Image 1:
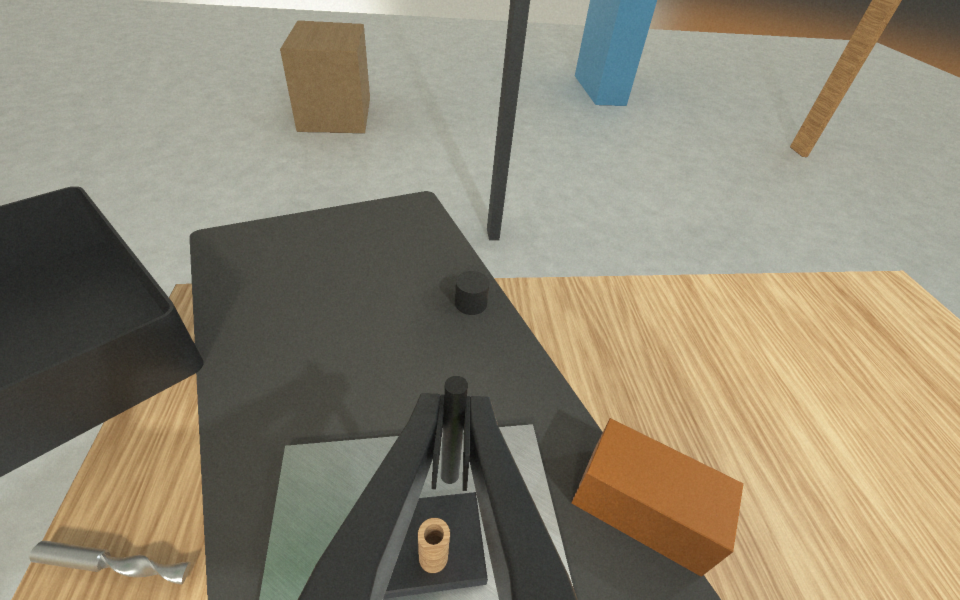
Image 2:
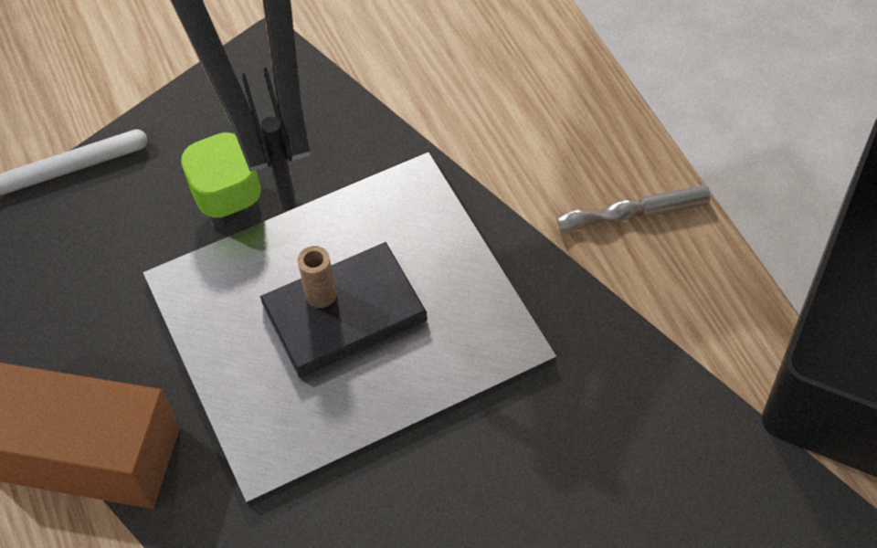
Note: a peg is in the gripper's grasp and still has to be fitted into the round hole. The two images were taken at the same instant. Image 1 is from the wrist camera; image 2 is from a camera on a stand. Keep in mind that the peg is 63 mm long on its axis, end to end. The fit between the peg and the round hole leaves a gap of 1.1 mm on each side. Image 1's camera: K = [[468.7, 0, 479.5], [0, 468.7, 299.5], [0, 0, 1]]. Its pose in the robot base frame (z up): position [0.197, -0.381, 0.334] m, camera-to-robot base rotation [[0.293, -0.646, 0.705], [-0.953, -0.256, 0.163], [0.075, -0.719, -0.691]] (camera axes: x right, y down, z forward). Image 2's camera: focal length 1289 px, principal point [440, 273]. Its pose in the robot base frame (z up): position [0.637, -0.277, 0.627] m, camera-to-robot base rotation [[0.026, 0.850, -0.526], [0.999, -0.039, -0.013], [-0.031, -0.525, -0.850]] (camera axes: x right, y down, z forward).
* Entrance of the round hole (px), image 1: [433, 534]
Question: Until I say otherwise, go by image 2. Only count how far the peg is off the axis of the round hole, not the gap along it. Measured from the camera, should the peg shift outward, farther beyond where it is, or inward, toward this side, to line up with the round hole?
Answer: Outward
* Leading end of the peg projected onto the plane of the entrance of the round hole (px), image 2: [303, 269]
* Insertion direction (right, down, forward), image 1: [-0.07, 0.72, 0.69]
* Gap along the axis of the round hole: 58.7 mm
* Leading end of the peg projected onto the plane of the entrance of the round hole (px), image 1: [446, 526]
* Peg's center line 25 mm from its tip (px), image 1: [452, 443]
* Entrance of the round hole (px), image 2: [313, 259]
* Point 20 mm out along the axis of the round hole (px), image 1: [434, 518]
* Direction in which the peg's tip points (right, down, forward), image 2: [0.02, 0.48, 0.88]
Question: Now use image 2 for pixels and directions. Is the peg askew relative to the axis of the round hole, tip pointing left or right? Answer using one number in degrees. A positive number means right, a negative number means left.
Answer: 0
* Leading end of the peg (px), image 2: [288, 202]
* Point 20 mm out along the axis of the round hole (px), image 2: [308, 237]
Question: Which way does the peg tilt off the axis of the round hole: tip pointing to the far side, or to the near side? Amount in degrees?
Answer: 3 deg to the far side
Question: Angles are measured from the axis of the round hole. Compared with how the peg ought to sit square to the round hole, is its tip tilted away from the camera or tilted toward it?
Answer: Away from the camera
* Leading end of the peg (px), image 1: [449, 475]
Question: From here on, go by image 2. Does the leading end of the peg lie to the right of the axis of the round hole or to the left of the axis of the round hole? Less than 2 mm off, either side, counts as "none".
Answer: Left
